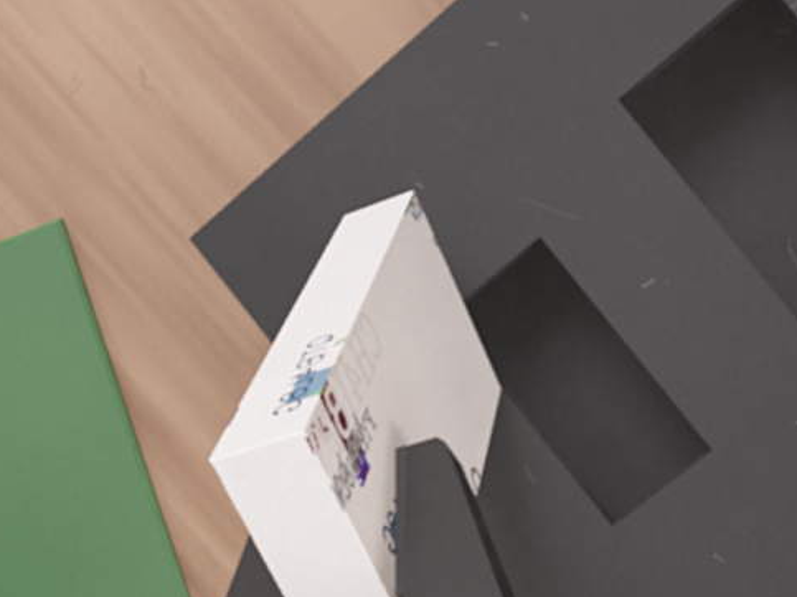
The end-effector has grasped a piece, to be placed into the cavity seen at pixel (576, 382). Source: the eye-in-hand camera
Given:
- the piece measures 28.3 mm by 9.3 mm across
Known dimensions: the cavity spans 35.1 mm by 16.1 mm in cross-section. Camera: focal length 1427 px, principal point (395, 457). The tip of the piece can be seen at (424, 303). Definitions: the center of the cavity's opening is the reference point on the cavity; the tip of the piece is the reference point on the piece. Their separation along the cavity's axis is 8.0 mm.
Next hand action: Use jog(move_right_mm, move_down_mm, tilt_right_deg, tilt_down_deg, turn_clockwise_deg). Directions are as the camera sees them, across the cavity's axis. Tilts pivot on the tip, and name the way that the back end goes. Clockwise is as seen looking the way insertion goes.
jog(18.4, 10.1, -1, -24, -20)
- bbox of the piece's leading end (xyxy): [345, 190, 500, 408]
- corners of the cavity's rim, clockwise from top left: (444, 316), (539, 236), (712, 450), (612, 526)
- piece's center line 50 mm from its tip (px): (346, 516)
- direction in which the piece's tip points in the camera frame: [0.17, -0.50, 0.85]
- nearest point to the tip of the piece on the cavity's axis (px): (570, 385)
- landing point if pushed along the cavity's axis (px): (436, 303)
